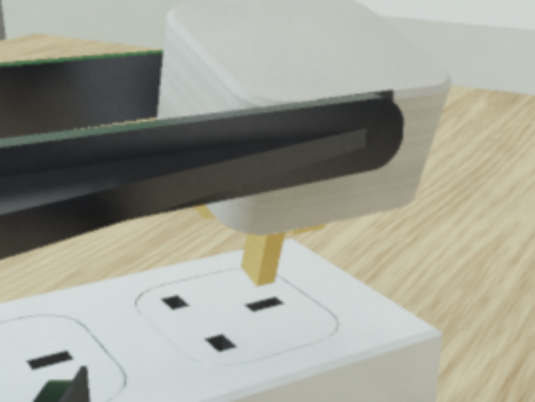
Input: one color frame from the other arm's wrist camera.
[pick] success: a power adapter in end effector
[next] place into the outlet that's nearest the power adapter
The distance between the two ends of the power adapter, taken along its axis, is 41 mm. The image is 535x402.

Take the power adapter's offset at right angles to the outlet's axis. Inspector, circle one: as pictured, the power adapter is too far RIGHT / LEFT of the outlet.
Right

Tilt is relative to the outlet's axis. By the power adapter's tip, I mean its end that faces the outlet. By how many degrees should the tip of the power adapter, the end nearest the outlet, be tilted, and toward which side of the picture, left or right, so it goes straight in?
8.9° to the right

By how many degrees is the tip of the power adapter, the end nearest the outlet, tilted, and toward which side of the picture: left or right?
8.9° to the left

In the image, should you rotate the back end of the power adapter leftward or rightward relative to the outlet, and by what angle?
Leftward, 8.9°

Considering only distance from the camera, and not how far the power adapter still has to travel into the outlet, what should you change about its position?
Move it farther from the camera

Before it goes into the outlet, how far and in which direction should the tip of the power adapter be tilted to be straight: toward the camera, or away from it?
14.3° toward the camera

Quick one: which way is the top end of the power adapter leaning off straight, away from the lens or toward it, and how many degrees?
Toward the lens, 14.3°

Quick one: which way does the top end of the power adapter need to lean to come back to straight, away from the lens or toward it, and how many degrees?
Away from the lens, 14.3°
